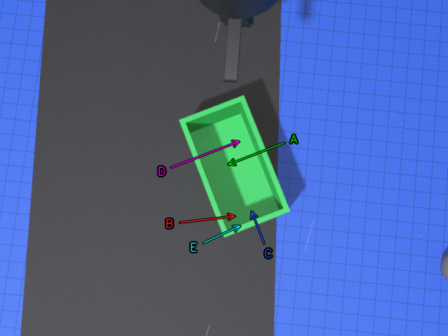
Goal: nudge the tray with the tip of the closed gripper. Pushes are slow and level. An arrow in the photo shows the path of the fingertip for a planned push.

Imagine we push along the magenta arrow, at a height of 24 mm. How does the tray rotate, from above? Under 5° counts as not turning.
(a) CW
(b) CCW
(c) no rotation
a
